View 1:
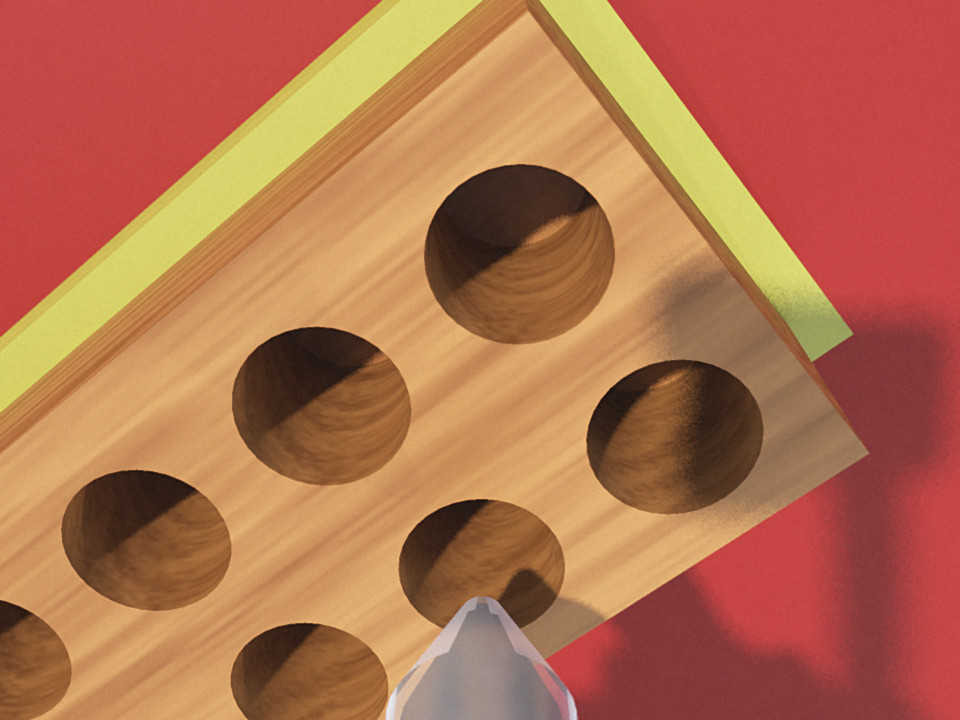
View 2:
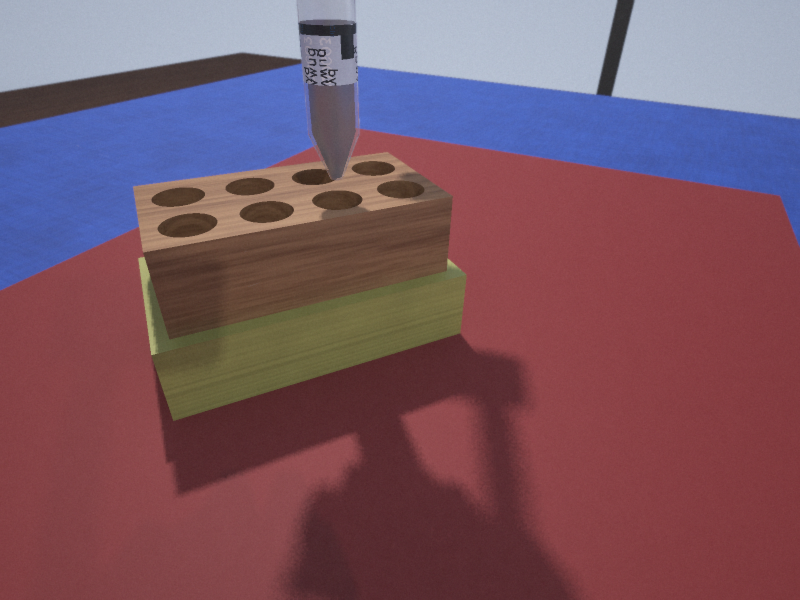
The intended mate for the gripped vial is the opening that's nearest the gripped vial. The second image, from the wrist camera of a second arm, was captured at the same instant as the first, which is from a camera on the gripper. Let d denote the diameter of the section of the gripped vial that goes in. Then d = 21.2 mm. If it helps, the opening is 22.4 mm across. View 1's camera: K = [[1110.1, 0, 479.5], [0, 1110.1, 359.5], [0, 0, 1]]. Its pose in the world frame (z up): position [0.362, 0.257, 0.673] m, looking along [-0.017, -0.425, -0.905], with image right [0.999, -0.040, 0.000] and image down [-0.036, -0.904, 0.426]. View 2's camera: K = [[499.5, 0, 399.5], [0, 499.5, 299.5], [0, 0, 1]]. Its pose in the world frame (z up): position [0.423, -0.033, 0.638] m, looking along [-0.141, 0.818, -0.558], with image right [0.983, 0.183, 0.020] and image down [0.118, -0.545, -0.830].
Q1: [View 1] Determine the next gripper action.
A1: It's lined up and straight, so push it straight in.
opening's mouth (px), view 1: (481, 569)
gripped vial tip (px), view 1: (482, 613)
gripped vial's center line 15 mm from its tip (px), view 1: (481, 697)
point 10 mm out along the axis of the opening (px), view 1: (481, 617)
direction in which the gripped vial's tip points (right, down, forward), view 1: [0.01, -0.43, 0.90]
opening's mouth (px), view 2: (337, 199)
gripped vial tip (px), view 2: (336, 178)
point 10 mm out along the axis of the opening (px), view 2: (336, 177)
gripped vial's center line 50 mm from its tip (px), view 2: (329, 50)
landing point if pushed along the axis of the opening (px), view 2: (337, 199)
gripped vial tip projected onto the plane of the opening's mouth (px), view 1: (481, 567)
